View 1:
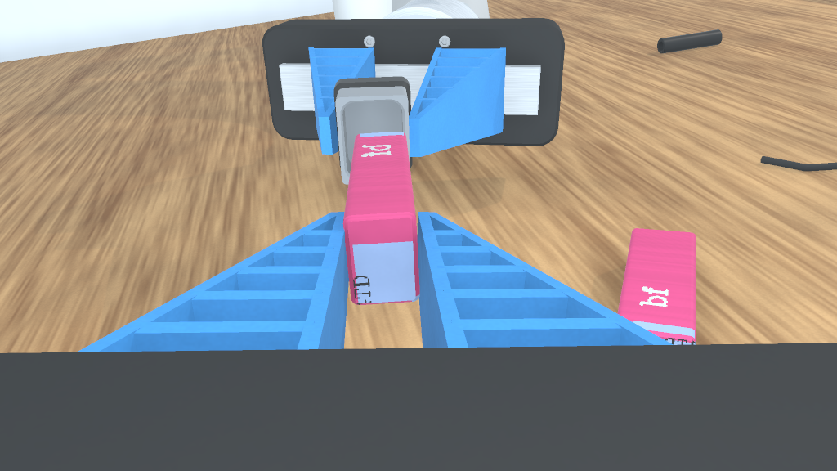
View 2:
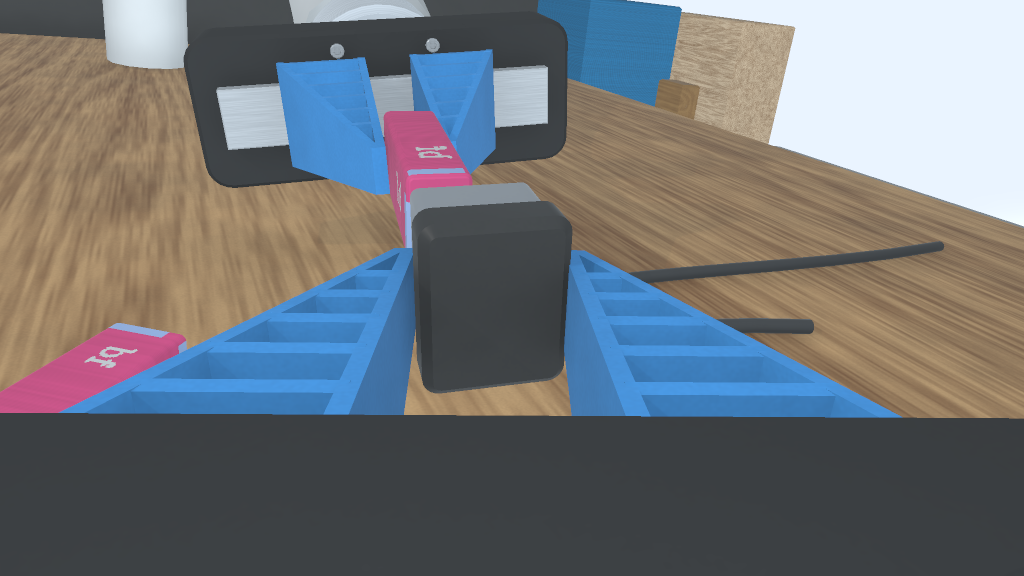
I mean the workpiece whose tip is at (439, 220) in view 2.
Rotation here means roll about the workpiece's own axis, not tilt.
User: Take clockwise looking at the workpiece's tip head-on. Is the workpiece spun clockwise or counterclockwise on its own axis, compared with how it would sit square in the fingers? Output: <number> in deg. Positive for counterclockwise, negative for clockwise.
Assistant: -4
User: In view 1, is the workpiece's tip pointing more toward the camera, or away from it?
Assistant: away
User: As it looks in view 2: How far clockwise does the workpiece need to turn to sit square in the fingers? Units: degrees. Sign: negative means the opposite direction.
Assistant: -4
